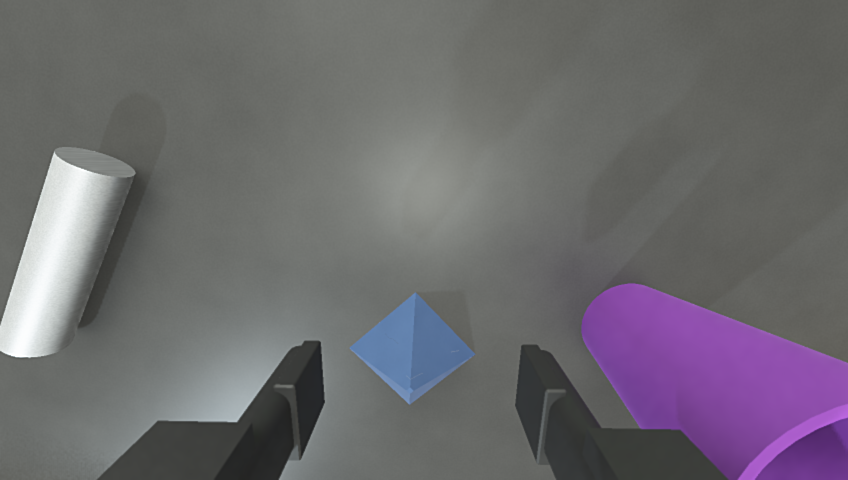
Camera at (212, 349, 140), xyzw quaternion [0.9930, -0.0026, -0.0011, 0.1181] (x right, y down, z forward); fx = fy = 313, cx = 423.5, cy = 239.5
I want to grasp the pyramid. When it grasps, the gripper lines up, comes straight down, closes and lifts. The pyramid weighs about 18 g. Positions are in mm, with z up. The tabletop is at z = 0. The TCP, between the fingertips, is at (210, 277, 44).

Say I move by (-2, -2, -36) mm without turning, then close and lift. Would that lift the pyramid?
No
